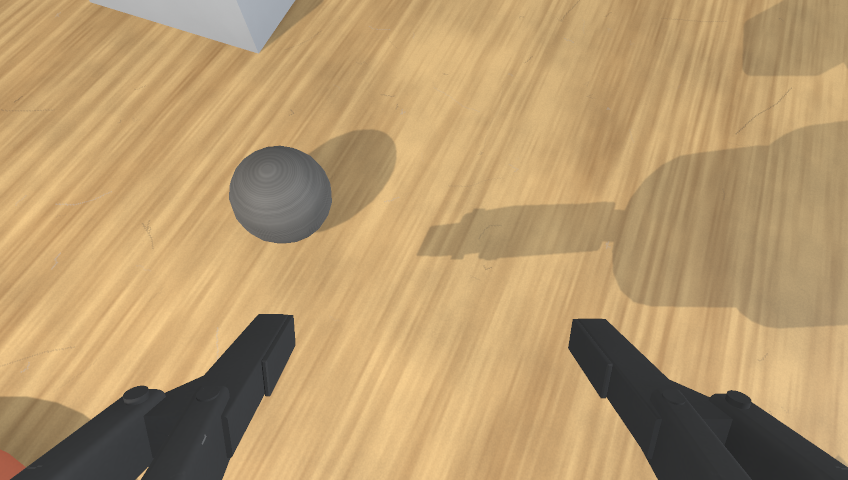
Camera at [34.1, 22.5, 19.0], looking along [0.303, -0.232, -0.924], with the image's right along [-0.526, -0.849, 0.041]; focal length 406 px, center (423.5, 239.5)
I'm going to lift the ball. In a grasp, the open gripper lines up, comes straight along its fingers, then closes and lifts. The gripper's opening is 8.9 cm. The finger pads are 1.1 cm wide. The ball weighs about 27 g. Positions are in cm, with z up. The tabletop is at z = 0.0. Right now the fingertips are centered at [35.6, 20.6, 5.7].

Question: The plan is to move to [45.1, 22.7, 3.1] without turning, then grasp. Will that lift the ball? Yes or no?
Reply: Yes
